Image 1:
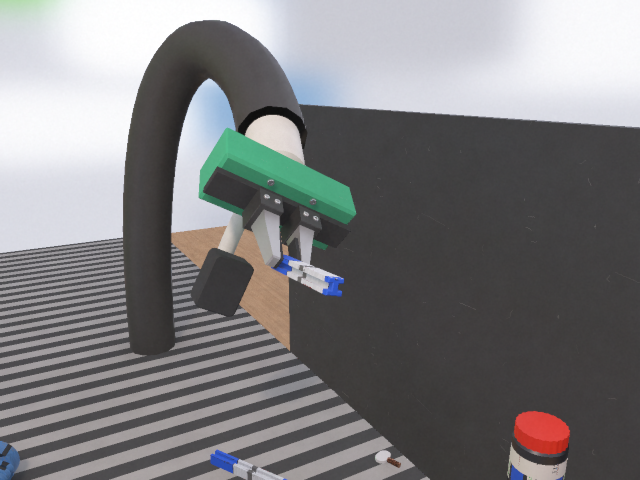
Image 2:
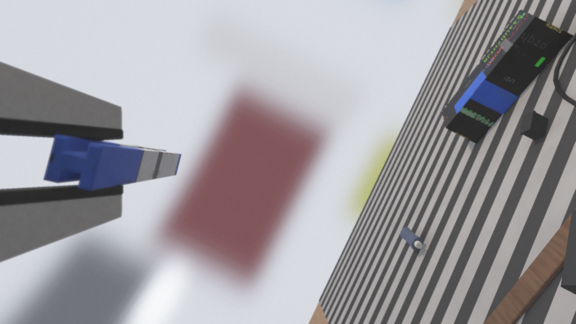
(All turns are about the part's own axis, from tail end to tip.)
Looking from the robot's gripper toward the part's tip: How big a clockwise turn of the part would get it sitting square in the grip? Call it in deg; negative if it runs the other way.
-14.0

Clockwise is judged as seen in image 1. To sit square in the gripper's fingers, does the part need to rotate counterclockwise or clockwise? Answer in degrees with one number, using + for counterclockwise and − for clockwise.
-14.0
